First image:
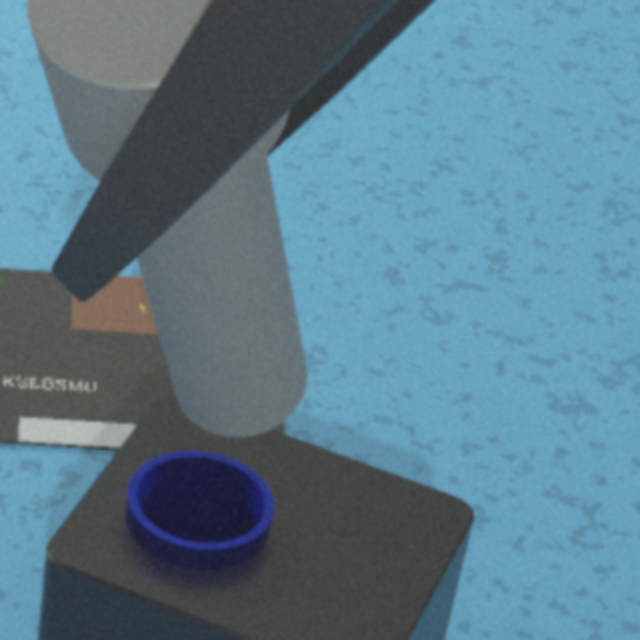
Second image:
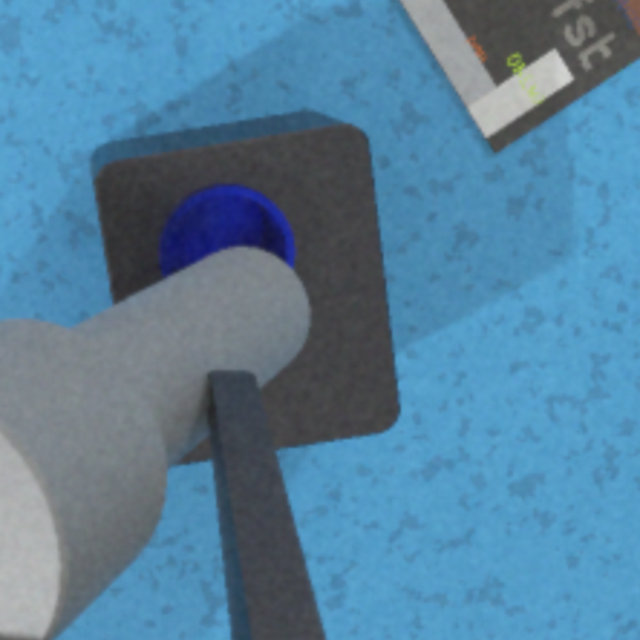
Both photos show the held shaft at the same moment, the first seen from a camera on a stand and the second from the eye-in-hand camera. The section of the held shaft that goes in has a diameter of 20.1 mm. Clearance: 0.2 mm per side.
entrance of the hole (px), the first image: (200, 498)
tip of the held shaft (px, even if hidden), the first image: (241, 382)
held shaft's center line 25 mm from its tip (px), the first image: (220, 295)
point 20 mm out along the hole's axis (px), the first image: (214, 401)
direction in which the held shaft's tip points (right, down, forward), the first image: [0.21, 0.50, 0.84]
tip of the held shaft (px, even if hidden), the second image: (247, 310)
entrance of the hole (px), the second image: (227, 253)
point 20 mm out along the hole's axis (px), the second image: (243, 277)
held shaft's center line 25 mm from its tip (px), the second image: (191, 349)
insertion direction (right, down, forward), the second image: [-0.03, -0.20, 0.98]
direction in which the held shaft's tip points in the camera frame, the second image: [0.41, -0.19, 0.89]
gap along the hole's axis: 26.0 mm
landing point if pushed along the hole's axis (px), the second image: (226, 276)
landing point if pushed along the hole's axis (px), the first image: (221, 510)

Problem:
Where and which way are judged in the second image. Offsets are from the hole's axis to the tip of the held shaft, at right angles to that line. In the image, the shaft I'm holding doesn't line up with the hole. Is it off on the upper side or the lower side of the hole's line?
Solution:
lower

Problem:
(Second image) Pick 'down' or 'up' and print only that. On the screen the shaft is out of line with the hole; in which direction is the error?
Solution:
down

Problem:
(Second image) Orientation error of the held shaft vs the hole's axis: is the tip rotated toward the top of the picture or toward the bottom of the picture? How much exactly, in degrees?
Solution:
0 degrees

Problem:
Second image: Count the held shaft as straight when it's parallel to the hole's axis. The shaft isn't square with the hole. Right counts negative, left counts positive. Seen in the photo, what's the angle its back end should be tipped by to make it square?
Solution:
-26°

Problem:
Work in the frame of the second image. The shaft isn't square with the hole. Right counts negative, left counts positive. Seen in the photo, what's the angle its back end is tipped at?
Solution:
26°
